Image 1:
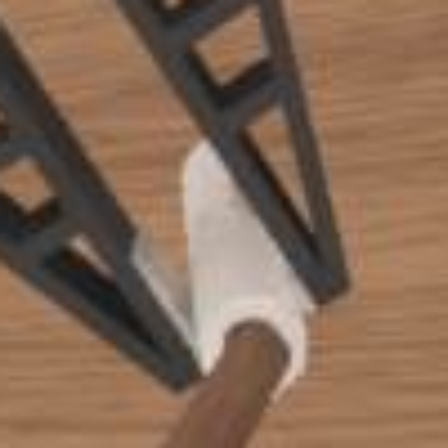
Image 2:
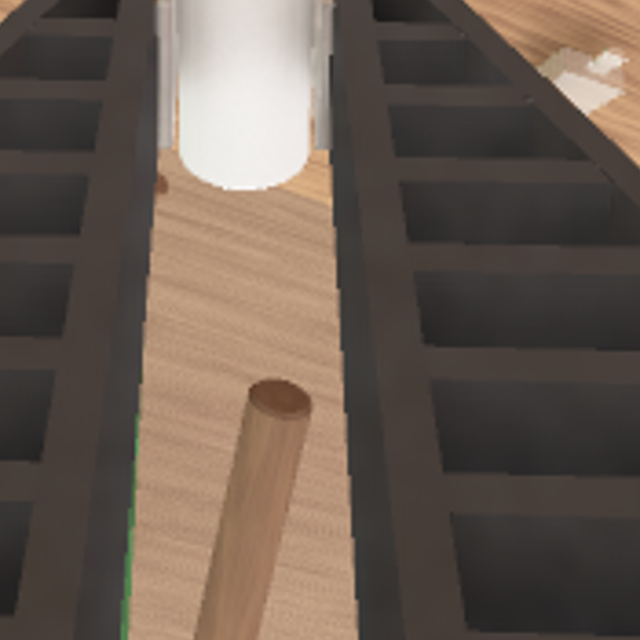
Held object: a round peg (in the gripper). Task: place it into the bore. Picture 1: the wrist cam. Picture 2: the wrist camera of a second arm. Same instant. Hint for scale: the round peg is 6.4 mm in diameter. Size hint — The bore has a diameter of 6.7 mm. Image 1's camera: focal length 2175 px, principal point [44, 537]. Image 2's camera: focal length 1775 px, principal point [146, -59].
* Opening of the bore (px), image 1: [253, 351]
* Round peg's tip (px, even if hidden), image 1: [259, 354]
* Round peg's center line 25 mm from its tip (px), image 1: [207, 441]
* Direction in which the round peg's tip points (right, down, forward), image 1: [0.27, -0.38, 0.88]
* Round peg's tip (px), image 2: [281, 395]
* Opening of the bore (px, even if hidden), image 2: [243, 152]
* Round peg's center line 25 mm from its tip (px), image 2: [234, 599]
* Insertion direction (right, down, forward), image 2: [-0.02, -0.86, -0.51]
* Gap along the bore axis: 23.4 mm
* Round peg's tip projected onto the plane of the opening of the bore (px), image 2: [286, 204]
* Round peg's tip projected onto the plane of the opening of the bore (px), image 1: [246, 276]
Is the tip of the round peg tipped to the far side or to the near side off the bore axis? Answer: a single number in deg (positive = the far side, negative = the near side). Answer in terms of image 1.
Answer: 5
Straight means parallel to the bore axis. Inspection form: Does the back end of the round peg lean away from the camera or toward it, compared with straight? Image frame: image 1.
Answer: The back end leans 5° toward the camera.
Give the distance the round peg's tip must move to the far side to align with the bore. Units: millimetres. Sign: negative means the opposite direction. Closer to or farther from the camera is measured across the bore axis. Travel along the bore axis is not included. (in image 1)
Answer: 8.6
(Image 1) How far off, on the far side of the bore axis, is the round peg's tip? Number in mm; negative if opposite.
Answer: -8.6
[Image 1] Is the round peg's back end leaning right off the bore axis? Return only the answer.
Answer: No
